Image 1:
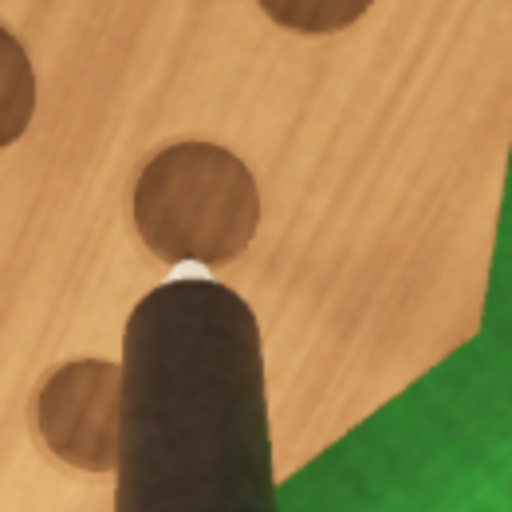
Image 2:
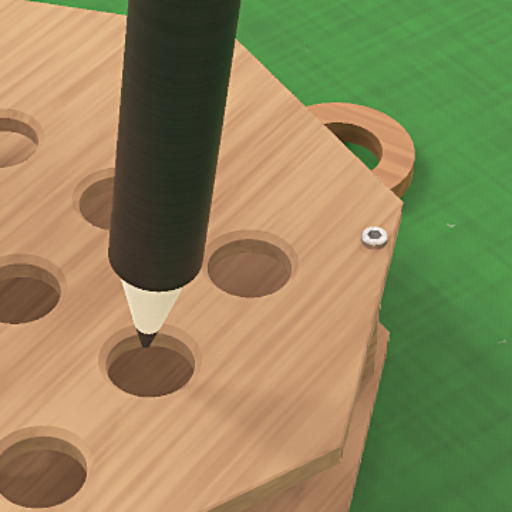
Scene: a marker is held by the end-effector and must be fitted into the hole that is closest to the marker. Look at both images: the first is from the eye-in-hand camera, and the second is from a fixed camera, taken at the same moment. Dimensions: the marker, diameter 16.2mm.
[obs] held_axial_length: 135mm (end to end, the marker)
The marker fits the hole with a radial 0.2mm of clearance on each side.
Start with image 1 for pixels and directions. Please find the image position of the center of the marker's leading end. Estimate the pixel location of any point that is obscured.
[189, 259]

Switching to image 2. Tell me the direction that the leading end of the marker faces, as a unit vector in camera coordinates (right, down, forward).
[-0.12, 0.58, 0.81]

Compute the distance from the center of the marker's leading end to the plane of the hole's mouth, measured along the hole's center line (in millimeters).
8.0 mm

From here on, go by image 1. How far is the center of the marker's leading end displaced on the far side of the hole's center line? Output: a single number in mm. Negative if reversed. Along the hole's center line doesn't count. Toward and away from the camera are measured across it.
+3.6

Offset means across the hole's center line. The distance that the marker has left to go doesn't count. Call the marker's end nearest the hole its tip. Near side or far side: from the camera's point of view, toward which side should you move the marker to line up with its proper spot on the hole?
Near side

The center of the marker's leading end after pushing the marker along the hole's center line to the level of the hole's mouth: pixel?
[196, 241]

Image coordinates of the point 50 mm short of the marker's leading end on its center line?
[193, 447]

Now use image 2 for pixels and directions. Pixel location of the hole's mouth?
[150, 359]

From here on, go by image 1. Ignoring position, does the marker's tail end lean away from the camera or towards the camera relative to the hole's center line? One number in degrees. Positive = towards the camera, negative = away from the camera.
-3

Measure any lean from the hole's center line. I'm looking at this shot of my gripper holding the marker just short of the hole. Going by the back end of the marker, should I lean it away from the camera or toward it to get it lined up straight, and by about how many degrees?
Toward the camera, 3°

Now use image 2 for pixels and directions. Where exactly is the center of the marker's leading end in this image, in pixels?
[145, 344]

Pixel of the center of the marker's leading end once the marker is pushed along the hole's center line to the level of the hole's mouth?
[146, 374]

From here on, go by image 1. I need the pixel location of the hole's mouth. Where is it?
[195, 210]

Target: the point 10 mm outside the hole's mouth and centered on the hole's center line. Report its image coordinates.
[187, 233]

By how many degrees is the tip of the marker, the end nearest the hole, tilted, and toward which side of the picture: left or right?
8° to the left

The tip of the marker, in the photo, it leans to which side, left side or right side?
left
